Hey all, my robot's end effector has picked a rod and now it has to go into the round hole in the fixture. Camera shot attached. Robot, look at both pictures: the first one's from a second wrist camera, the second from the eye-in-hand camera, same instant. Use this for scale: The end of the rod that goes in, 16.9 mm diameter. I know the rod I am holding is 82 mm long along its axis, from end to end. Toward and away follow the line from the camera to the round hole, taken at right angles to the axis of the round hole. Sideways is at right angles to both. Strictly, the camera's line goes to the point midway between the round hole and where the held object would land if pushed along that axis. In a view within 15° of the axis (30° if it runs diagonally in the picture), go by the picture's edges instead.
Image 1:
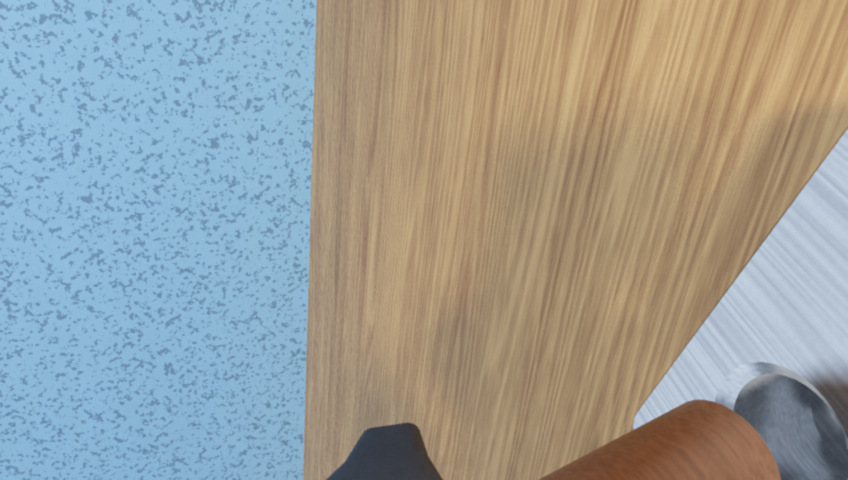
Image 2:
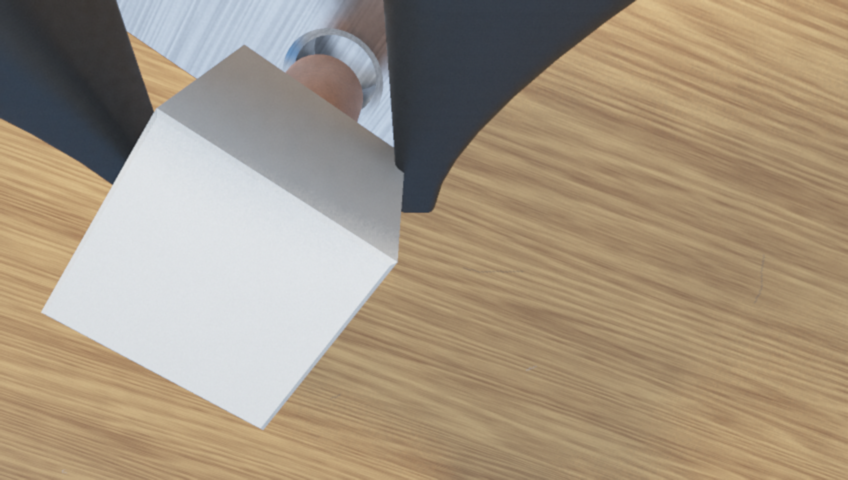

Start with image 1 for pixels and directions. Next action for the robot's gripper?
Swing the rod's rear end 11° toward the top of the picture, pivoting on its leading end. Then slide it straight in.
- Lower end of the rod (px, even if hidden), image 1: (730, 455)
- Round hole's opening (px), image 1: (775, 443)
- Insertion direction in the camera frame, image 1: [0.92, -0.09, 0.38]
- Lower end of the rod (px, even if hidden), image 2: (322, 94)
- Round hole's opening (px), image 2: (332, 80)
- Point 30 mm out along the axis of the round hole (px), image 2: (291, 138)
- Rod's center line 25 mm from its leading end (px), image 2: (304, 128)
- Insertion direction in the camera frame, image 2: [0.14, -0.55, 0.83]
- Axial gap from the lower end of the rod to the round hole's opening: 8.2 mm
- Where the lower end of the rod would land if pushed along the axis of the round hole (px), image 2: (332, 80)
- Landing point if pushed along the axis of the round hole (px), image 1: (775, 443)
